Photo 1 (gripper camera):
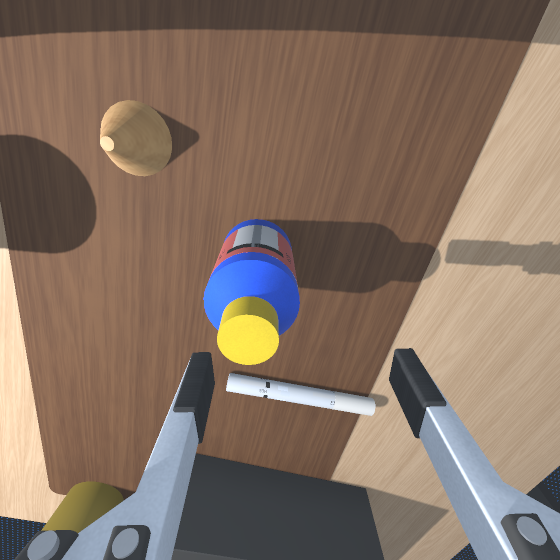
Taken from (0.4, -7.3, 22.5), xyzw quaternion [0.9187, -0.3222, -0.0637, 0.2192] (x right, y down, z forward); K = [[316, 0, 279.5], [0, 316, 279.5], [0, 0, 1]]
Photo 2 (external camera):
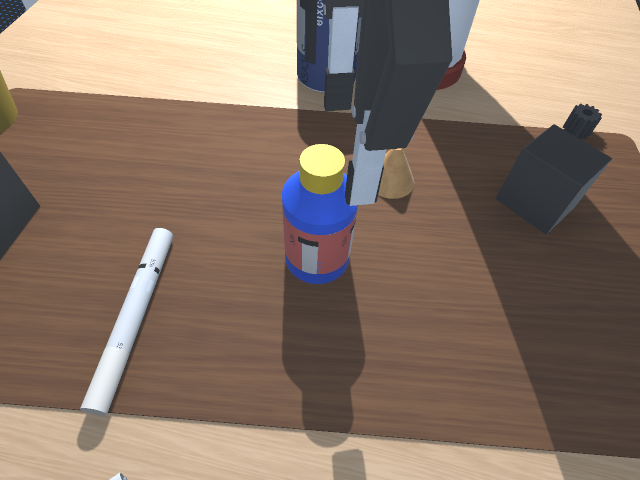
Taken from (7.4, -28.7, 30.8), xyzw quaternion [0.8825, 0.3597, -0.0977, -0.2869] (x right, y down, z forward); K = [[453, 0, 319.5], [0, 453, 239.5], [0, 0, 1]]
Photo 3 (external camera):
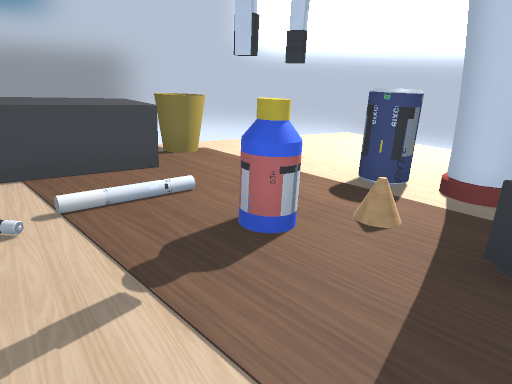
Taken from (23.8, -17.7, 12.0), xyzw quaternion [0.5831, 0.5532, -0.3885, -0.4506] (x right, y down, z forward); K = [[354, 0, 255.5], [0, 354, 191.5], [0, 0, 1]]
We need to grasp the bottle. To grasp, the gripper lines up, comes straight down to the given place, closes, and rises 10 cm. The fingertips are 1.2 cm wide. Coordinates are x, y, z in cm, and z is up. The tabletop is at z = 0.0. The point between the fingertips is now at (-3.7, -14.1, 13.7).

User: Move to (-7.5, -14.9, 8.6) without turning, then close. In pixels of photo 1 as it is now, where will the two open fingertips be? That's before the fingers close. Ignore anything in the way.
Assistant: (187, 347) and (305, 344)

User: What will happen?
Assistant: It slips out as the fingers close.

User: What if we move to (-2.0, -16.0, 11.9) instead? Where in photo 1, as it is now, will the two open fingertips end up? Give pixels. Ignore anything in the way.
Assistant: (281, 345) and (434, 342)

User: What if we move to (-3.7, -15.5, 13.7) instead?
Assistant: (239, 390) and (409, 387)

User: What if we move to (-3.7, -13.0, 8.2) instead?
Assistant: (215, 278) and (343, 277)
